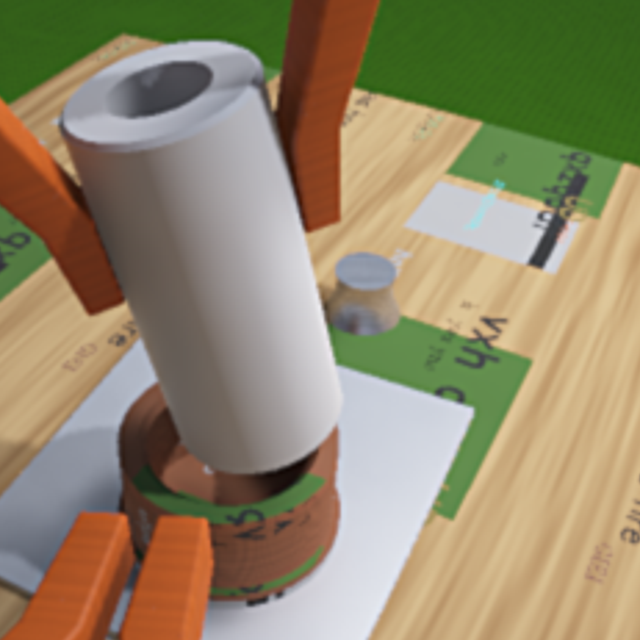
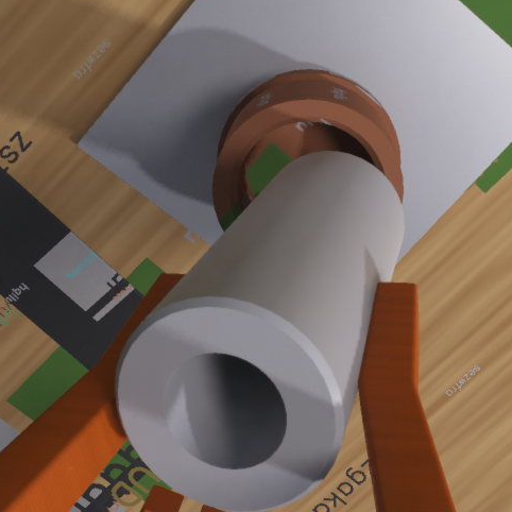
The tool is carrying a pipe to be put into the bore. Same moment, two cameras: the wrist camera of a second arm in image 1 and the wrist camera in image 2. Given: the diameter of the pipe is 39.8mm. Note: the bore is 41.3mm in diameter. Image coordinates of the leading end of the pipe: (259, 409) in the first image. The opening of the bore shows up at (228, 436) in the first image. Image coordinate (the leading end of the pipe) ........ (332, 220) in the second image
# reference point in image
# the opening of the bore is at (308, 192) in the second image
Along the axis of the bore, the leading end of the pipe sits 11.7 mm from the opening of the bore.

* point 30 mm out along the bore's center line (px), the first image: (227, 345)
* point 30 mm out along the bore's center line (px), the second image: (307, 235)
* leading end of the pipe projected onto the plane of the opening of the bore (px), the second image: (331, 204)
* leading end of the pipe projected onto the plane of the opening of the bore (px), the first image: (258, 442)

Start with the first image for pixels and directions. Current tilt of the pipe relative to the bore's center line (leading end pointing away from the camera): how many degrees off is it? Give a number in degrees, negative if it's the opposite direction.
1

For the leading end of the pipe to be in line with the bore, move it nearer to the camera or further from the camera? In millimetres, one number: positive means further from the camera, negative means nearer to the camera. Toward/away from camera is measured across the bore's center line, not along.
2.1

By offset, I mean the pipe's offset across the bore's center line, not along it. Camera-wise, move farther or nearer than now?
Farther

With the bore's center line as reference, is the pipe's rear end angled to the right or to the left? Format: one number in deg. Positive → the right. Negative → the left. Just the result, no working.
-13

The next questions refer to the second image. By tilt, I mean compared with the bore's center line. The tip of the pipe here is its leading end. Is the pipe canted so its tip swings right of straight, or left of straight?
Right

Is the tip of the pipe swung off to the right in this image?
Yes.

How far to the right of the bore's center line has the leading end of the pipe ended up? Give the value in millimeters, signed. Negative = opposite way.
6.7

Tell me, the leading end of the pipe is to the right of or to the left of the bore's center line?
right
